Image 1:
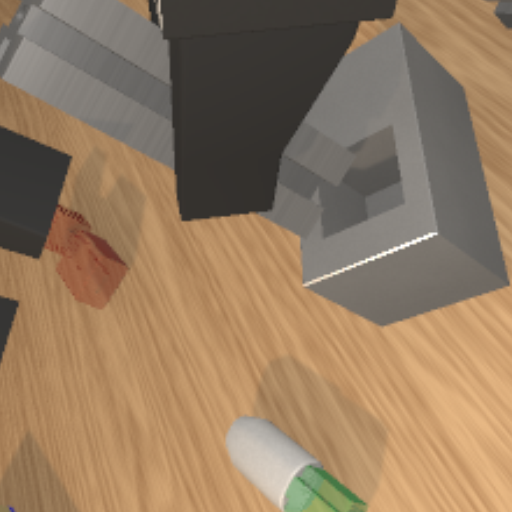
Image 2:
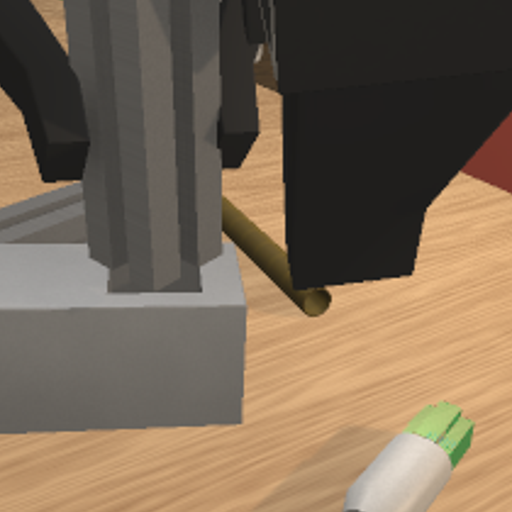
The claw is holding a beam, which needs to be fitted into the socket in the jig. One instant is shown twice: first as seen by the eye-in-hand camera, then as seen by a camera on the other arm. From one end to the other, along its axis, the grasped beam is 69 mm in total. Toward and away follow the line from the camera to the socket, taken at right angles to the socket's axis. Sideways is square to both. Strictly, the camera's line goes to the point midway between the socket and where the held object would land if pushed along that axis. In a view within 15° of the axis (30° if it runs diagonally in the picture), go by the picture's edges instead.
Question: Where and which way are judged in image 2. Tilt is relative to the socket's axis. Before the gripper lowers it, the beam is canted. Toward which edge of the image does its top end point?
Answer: Left
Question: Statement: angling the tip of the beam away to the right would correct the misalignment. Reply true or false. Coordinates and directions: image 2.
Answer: false
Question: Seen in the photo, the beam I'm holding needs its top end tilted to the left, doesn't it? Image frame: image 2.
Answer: No
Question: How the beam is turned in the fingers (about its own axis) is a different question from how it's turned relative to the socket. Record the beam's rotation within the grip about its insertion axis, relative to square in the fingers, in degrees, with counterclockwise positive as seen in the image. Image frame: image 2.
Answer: +29°
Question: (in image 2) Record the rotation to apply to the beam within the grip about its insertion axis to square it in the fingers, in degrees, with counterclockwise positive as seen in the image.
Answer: -29°
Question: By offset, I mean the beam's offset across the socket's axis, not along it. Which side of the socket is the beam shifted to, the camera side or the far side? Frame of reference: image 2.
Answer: The camera side, 8.1 mm.
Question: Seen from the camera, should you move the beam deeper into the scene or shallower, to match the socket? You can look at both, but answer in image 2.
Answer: Deeper
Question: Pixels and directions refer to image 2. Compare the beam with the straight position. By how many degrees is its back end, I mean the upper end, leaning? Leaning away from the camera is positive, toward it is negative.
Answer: -5°
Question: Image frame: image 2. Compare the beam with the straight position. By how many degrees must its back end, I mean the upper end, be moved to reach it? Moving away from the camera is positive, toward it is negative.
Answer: +5°
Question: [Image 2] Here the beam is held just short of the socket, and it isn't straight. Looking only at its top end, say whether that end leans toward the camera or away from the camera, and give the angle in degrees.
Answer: Toward the camera, 5°
